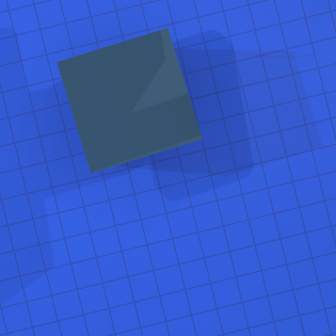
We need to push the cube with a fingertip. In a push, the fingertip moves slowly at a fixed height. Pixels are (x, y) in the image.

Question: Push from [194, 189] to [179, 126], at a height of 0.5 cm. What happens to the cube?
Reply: It slides, and turns counterclockwise by about 25° (seen from above).
